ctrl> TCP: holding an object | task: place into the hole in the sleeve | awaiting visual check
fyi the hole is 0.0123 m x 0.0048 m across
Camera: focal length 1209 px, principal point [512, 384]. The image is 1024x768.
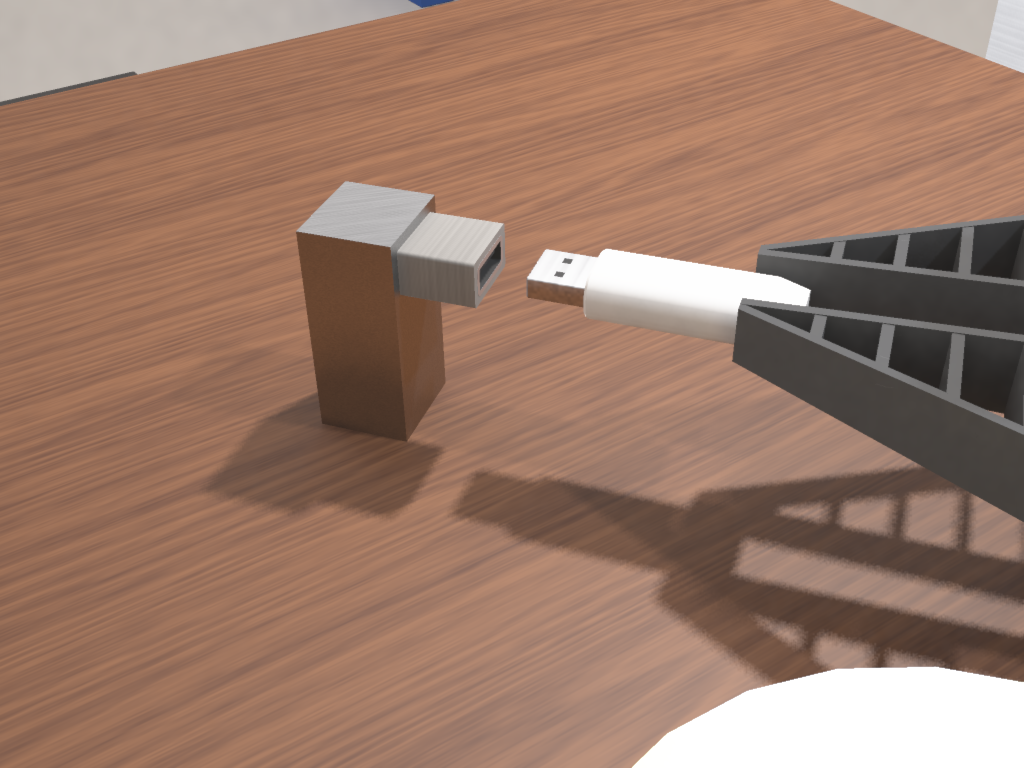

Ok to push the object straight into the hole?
Yes. It's lined up and straight, so guide it straight in.
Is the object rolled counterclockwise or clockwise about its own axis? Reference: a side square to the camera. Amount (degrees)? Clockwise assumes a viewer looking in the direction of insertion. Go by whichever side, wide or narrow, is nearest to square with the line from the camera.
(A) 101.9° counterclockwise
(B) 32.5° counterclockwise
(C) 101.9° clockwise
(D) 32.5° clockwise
B
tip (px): [535, 272]
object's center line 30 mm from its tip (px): [685, 298]
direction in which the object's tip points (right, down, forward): [-0.94, -0.19, 0.27]
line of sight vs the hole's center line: 72.2°
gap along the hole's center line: 9.5 mm
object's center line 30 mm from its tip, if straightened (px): [685, 297]
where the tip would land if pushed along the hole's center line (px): [490, 265]
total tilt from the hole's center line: 0.1°
